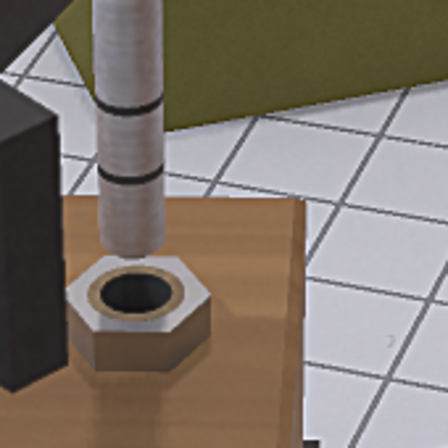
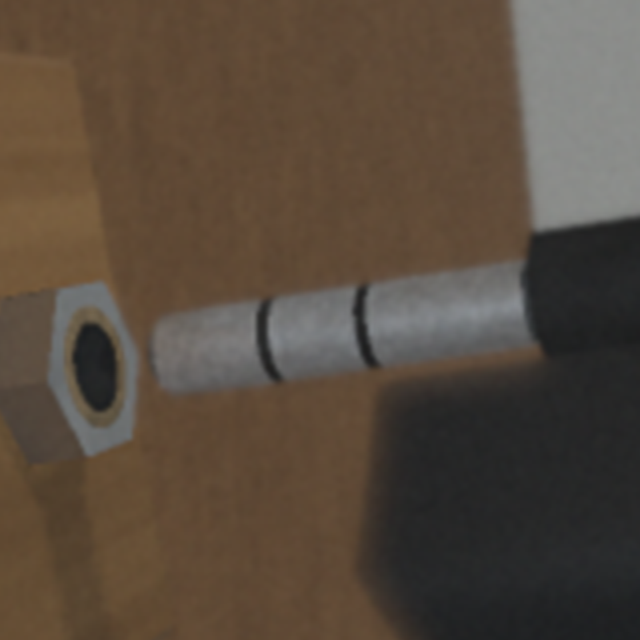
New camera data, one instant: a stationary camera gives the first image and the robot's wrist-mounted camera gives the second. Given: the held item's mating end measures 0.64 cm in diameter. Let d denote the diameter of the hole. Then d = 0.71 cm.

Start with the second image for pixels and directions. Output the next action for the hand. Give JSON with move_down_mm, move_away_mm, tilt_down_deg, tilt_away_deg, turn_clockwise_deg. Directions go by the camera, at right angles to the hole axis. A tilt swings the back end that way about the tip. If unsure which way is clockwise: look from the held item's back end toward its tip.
{"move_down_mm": 0.0, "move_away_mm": 0.2, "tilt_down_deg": 0, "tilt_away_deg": 0, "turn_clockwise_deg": 0}
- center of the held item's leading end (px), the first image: (133, 246)
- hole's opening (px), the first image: (136, 293)
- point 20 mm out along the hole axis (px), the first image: (131, 116)
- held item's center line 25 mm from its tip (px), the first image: (127, 17)
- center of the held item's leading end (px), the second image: (161, 357)
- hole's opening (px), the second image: (96, 366)
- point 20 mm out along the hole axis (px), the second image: (343, 330)
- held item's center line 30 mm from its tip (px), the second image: (544, 301)
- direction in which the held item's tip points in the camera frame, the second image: [-0.98, 0.14, 0.17]
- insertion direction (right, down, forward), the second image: [-0.98, 0.14, 0.17]
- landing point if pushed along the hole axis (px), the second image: (94, 366)
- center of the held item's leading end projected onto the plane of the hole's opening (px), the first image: (134, 293)
